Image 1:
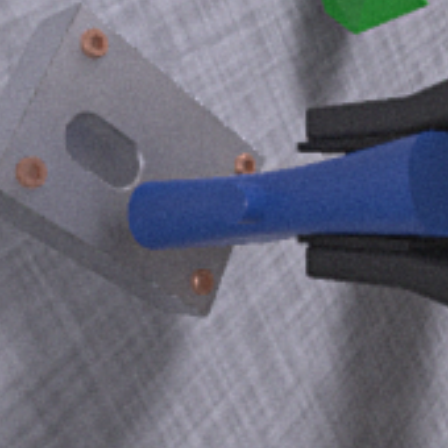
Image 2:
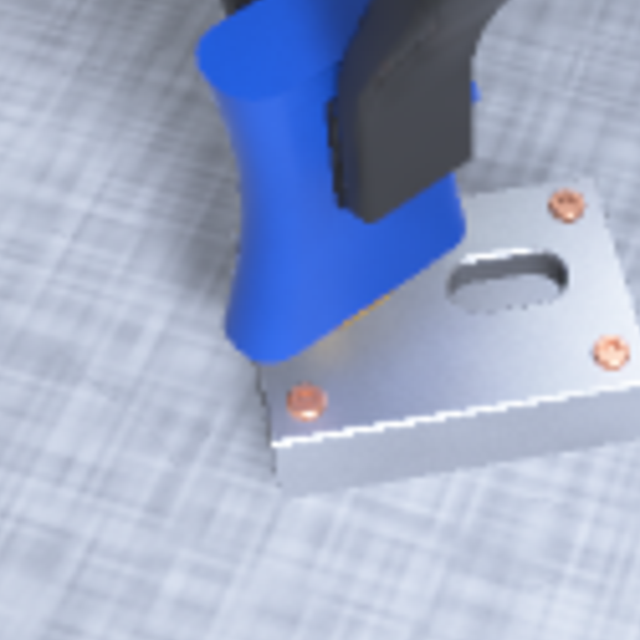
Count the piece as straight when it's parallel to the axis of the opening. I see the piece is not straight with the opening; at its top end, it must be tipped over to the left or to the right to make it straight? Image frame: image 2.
It must be tipped to the left.

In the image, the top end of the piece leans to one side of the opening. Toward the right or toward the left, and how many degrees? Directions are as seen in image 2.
Toward the right, 2°

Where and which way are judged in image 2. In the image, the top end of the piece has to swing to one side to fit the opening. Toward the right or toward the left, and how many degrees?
Toward the left, 2°

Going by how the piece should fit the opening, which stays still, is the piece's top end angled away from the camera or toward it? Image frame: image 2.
The top end is angled 2 degrees toward the camera.

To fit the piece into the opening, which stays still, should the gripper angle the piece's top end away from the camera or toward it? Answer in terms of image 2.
Angle the top end 2 degrees away from the camera.

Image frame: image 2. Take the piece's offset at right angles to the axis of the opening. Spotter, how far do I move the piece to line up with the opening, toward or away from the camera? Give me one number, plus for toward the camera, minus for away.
-3.6 mm

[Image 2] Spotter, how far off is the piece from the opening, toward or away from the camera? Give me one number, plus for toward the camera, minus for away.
+3.6 mm

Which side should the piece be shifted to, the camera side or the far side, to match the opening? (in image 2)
The far side, 3.6 mm.

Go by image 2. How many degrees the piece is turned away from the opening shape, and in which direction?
29° counterclockwise

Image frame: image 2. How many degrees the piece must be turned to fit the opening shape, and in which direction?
29° clockwise

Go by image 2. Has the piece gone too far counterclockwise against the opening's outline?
Yes

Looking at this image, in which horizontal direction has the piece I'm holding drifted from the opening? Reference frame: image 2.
To the left.

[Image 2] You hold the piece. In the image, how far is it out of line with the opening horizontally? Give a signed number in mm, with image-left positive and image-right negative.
+22.7 mm
